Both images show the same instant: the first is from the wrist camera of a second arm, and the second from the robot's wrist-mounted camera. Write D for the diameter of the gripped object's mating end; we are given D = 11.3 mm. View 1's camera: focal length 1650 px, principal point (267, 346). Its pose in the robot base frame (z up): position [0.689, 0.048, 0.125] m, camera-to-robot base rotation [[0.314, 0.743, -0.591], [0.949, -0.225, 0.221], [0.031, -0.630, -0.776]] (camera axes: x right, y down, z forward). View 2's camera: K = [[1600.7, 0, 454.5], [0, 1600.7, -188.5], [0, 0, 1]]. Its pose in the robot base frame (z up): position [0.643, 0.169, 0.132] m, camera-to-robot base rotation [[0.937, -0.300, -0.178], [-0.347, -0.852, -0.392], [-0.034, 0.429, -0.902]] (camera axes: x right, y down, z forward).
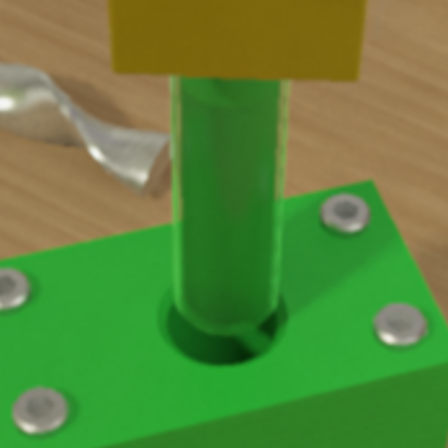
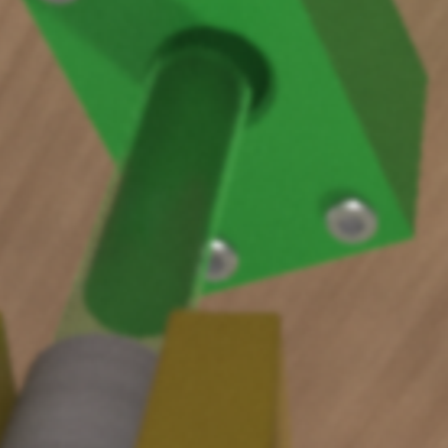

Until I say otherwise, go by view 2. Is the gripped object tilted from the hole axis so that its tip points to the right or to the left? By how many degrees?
0°
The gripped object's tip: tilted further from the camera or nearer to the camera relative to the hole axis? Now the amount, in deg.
0°
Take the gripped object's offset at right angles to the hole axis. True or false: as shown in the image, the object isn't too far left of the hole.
False
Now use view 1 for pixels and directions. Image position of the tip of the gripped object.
(226, 299)
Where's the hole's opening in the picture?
(222, 316)
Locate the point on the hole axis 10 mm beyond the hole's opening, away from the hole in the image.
(223, 254)
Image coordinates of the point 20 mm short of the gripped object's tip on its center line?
(228, 169)
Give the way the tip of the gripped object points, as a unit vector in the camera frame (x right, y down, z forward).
[-0.03, 0.63, 0.78]
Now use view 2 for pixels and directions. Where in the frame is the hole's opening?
(212, 80)
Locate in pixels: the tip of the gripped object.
(199, 86)
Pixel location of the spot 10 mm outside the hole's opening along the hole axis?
(195, 136)
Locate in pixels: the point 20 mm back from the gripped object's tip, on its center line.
(163, 205)
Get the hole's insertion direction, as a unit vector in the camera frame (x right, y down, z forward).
[0.03, -0.43, 0.90]
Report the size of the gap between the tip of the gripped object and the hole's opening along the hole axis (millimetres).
1.5
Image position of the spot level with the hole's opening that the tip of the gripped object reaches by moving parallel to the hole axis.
(202, 78)
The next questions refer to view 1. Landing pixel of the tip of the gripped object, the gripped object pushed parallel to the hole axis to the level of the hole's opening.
(225, 308)
